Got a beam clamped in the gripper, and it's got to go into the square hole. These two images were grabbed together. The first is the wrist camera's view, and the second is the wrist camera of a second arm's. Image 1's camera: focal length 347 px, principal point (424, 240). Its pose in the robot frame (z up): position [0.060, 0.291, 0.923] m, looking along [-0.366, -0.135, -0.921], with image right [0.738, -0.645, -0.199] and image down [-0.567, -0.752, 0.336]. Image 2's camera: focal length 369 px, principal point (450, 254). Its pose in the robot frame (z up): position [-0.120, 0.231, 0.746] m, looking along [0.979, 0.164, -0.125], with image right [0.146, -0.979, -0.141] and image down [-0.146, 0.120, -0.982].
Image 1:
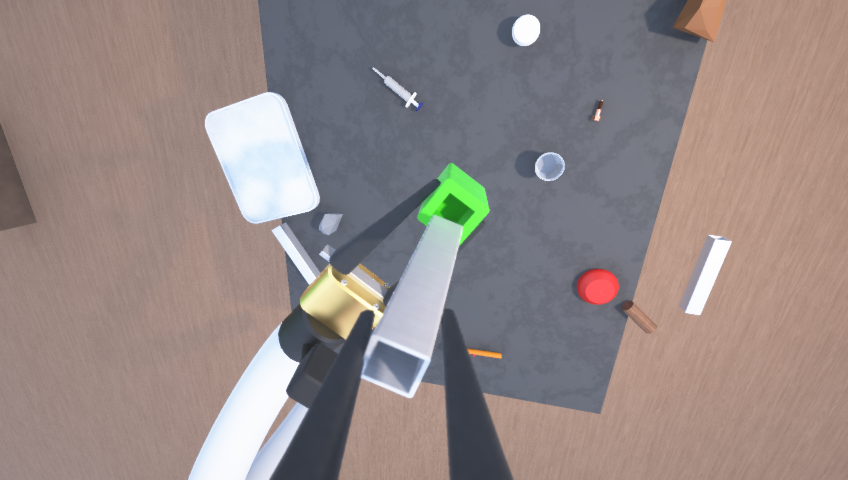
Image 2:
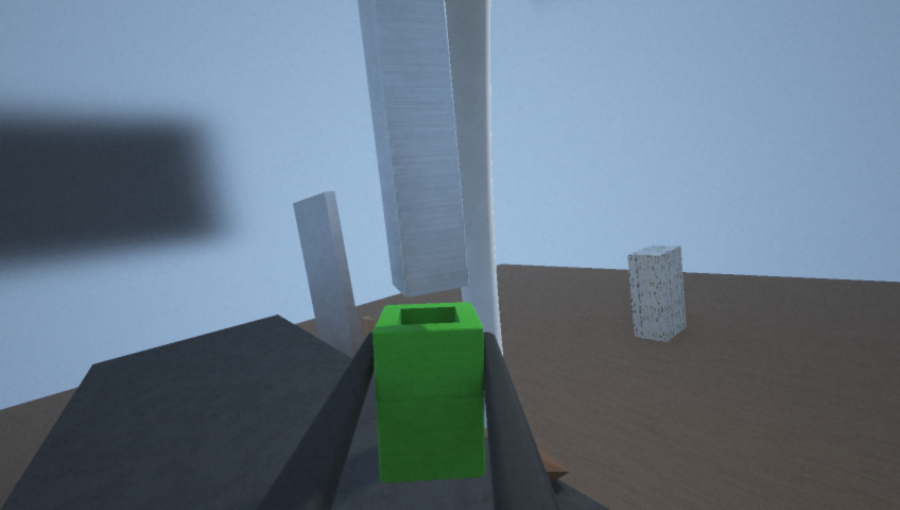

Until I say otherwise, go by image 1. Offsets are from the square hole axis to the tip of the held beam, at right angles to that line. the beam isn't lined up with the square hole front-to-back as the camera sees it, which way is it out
back, away from the camera
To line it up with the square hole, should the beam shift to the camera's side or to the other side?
the camera's side
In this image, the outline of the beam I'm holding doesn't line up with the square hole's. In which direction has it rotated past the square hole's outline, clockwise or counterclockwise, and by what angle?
Counterclockwise, 17°.
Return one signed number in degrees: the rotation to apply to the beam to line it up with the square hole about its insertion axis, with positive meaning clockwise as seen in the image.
17
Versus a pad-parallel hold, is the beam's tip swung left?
No
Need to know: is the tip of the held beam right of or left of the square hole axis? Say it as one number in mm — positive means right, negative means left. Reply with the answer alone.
-5
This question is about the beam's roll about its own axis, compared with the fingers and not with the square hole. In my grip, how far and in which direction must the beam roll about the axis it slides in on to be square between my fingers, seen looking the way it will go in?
21° counterclockwise
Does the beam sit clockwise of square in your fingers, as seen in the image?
Yes
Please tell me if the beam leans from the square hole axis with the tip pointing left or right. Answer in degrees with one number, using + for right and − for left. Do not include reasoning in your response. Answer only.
5
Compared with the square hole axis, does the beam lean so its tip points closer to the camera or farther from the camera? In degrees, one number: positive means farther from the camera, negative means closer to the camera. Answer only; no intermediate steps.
-1
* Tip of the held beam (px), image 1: (442, 234)
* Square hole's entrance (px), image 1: (452, 214)
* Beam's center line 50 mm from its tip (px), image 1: (427, 274)
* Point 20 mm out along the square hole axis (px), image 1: (451, 225)
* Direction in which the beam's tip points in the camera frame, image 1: [0.19, -0.40, 0.90]
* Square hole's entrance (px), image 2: (428, 315)
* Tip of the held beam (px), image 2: (429, 284)
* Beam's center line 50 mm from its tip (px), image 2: (411, 118)
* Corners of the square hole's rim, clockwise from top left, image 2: (400, 308), (455, 306), (459, 322), (396, 325)
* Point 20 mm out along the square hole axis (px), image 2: (426, 257)
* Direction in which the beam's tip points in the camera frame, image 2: [0.09, 0.98, 0.17]
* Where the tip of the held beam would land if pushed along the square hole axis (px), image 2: (430, 323)
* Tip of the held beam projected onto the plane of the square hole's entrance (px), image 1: (443, 226)
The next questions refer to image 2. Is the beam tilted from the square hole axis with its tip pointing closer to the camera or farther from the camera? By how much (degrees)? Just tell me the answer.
Farther, 3°
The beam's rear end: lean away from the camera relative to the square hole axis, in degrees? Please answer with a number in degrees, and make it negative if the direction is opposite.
-3
